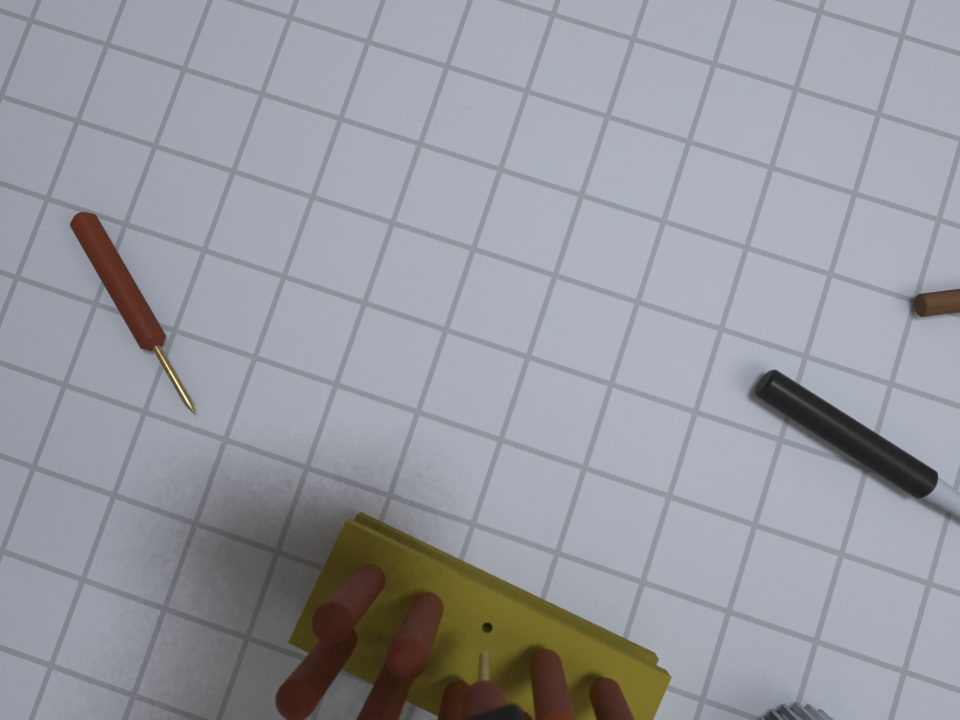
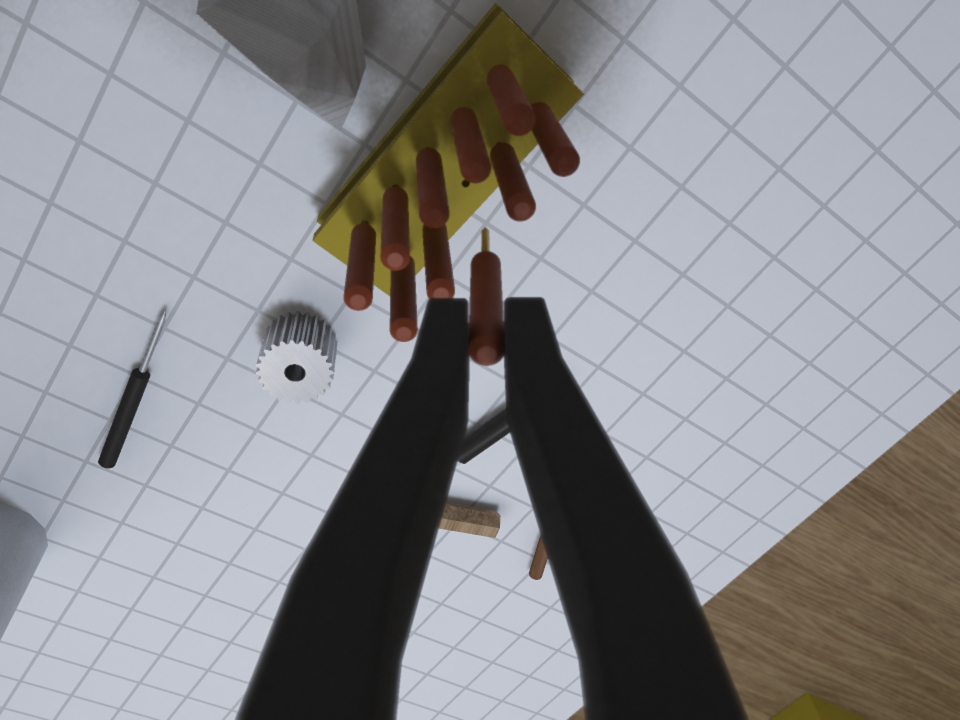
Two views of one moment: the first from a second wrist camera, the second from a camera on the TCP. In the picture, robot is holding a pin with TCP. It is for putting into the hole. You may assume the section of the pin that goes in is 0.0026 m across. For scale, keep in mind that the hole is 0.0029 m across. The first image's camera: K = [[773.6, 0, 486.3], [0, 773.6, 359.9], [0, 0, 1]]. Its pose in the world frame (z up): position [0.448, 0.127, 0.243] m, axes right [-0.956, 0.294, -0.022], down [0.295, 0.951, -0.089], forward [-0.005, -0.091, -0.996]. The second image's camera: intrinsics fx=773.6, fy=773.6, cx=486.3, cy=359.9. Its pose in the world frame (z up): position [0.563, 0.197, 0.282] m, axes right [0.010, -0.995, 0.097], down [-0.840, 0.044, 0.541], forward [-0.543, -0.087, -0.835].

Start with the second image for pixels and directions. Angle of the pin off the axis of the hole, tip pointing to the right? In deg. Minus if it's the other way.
5

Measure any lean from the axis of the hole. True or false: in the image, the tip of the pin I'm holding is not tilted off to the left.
True
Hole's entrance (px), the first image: [487, 627]

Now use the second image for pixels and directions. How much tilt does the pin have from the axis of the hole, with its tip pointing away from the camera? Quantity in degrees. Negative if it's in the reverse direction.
1

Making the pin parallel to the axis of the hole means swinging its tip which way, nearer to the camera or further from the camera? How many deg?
1 degree nearer
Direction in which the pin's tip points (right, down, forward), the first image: [0.00, 0.00, 1.00]
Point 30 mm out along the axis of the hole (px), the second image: [472, 216]
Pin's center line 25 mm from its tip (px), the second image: [485, 262]
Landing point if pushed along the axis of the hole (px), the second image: [475, 186]
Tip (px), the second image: [485, 227]
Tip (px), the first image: [484, 651]

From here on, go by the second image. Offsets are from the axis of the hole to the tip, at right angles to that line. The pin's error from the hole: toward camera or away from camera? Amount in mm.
Away from camera, 1.9 mm.

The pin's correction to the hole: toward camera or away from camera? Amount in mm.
Toward camera, 1.9 mm.
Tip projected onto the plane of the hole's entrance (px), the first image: [487, 614]

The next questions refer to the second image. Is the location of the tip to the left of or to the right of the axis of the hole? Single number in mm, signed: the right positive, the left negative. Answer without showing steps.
3.1
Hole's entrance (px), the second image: [465, 183]

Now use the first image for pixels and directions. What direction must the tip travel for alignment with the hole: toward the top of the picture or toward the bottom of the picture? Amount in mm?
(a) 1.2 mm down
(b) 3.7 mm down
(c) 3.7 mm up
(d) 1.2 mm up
b

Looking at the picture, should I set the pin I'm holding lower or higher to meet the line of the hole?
lower

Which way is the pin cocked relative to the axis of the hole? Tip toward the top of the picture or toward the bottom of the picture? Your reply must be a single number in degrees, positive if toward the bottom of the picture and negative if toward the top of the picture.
-5
